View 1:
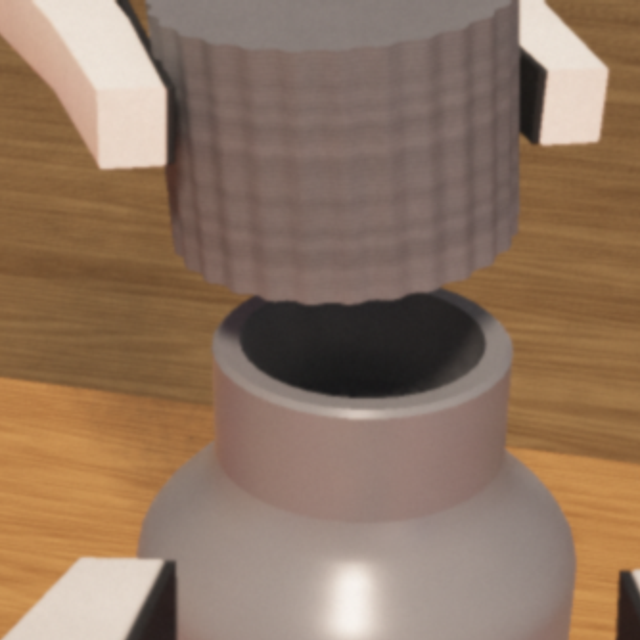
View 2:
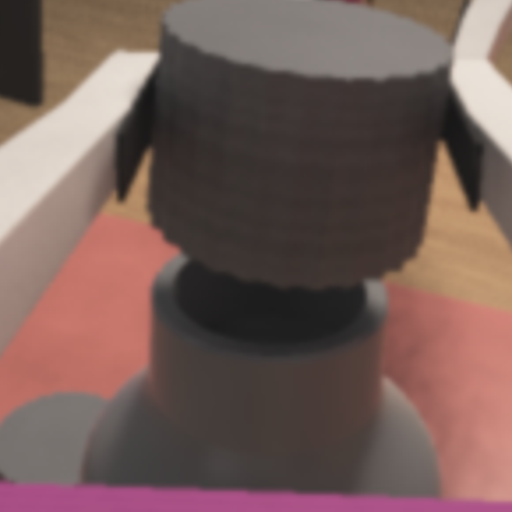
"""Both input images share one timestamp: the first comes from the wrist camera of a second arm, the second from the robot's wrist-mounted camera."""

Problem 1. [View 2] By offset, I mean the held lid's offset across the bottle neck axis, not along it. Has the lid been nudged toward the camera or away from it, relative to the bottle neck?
Toward it
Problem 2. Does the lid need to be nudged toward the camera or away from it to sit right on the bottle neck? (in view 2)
Away from it
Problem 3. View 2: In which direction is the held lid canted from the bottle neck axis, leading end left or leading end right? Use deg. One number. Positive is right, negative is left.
-4
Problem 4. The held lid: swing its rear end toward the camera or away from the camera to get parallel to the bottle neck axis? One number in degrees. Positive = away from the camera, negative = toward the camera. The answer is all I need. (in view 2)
1
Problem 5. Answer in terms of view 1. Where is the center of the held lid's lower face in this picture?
(345, 225)
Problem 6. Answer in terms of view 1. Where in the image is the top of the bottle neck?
(362, 337)
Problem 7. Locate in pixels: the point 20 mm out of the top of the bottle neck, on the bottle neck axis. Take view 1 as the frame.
(366, 196)
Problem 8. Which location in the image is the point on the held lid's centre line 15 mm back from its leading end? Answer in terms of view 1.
(339, 114)
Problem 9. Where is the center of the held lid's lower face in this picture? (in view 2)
(285, 211)
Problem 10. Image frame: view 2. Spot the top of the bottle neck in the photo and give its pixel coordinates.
(269, 286)
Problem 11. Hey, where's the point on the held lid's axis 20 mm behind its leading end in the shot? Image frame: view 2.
(299, 94)
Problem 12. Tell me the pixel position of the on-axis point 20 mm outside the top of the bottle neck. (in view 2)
(274, 175)
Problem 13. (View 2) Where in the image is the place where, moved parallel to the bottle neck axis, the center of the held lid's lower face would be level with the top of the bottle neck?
(281, 296)
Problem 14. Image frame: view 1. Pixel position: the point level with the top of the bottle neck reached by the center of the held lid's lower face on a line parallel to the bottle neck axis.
(343, 329)
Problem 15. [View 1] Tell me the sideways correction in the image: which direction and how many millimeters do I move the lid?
Right, 2.6 mm
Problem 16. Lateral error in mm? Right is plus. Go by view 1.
-2.6 mm
